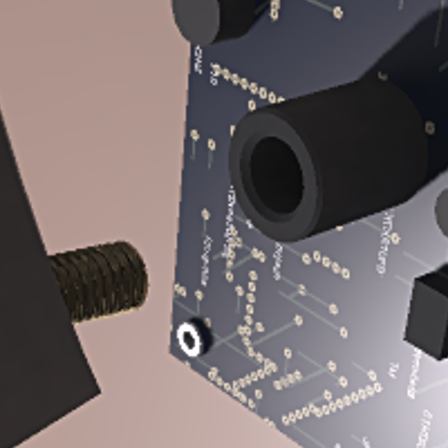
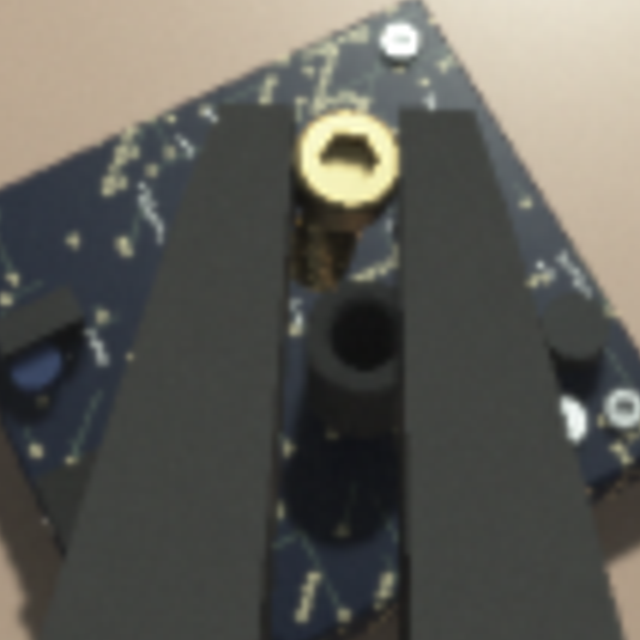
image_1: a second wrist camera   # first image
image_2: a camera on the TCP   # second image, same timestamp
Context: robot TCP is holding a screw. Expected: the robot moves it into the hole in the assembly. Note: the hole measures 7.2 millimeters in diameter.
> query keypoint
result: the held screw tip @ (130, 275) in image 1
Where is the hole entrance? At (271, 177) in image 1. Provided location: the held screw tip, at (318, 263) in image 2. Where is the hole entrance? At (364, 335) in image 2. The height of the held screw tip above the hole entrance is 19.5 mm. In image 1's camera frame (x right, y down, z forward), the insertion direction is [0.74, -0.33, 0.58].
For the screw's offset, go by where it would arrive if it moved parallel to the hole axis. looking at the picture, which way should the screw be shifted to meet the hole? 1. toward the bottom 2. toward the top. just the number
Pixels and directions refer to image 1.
2

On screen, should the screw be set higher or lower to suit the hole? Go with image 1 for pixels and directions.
higher

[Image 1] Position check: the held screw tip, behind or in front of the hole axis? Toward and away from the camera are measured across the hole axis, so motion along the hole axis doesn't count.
In front

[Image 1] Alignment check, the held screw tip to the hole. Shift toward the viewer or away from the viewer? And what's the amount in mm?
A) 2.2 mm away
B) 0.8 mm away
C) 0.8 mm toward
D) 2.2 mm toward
A
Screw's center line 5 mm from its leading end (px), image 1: (77, 286)
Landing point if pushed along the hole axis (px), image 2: (318, 335)
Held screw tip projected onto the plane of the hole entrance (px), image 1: (300, 217)

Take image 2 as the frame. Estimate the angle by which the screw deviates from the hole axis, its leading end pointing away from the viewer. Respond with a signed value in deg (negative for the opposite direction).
0.3
